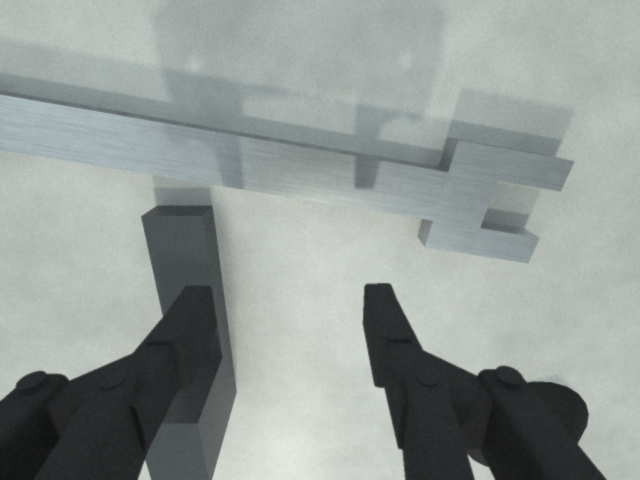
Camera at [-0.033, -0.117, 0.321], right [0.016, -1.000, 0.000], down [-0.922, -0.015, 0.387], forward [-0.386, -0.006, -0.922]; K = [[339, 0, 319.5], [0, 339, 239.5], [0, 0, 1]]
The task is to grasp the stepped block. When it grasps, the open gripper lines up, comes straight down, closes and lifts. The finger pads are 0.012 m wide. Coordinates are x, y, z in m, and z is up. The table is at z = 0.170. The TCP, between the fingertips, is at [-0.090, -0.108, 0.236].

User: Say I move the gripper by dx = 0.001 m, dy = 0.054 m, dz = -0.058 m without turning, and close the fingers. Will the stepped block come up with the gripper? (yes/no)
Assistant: yes

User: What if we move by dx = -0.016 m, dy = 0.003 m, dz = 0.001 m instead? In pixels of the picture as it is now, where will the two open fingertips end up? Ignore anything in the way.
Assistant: [208, 352] and [349, 350]

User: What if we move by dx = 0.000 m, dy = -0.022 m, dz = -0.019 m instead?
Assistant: [293, 276] and [419, 274]
